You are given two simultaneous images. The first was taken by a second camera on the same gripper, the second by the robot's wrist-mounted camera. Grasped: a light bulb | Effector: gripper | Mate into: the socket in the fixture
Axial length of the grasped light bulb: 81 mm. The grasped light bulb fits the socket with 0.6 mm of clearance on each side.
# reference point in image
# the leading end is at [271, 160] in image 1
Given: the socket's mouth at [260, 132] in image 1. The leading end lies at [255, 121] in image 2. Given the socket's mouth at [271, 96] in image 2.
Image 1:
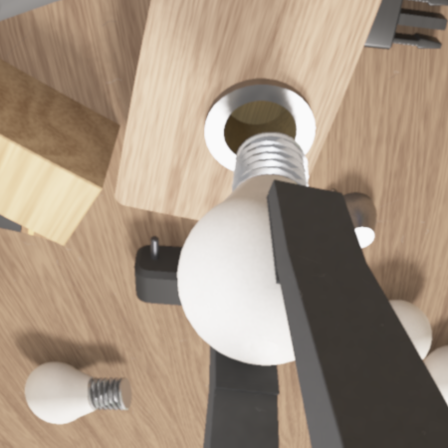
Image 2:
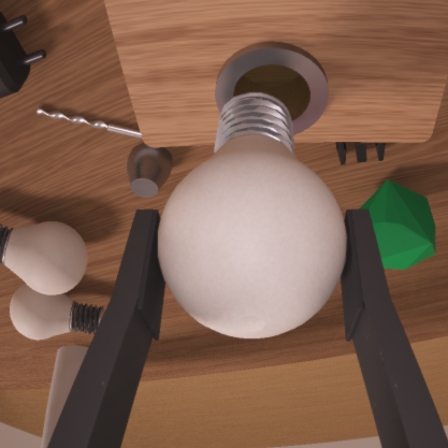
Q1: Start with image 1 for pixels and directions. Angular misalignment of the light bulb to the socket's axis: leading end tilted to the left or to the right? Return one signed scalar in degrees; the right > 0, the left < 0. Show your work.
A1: Leading end at [271, 160]
50 mm back along its center line: [267, 261]
If it were straight, that would be at [282, 264]
The difference has a component of 14.5 px to the left
At about 3.5 px/mm, that's 14.5 / 3.5 = 4.1 mm
Its rear end leans asin(4.1 / 50) = 5° that way, so its leading end points to the right
Answer: 5
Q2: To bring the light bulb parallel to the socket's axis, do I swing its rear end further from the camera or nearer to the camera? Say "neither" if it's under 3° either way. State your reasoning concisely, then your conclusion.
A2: If it were straight, the light bulb would be seen about 38° from end-on
It's seen about 36° from end-on
Its rear end leans 38 - 36 = 2° nearer to the camera, so its leading end points further from the camera
Answer: neither
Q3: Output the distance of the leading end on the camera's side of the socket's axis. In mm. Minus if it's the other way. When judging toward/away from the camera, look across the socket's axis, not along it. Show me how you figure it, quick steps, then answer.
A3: Image 1: leading end at [271, 160], socket at [260, 132]
Image 2: leading end at [255, 121], socket at [271, 96]
Let g be the gap along the axis, d the offset away from image 1's camera, and s the offset to the right in image 1
s ≈ 2.8 mm
In image 1 it looks 10.3 mm out along the axis: 0.57 g + 0.82 d - 0.01 s = 10.3
In image 2 it looks -5.9 mm across the axis (right is positive): -0.92 d + 0.38 s = -5.9
Solving: g = 7.2 mm, d = 7.6 mm
Answer: -7.6
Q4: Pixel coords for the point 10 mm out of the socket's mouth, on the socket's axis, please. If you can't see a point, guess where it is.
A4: [261, 148]
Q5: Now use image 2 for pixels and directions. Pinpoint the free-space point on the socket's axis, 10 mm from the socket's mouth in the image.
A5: [272, 114]
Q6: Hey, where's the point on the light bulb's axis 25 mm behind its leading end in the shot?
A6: [254, 167]
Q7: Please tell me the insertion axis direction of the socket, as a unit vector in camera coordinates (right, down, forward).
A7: [0.00, -0.82, 0.57]
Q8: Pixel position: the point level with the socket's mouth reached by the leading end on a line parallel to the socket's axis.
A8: [255, 108]
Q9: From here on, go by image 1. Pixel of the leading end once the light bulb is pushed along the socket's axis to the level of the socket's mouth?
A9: [269, 148]
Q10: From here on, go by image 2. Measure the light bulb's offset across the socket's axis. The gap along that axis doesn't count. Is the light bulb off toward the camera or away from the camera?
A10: away from the camera
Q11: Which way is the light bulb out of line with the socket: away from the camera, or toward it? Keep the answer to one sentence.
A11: It is out of line away from the camera.
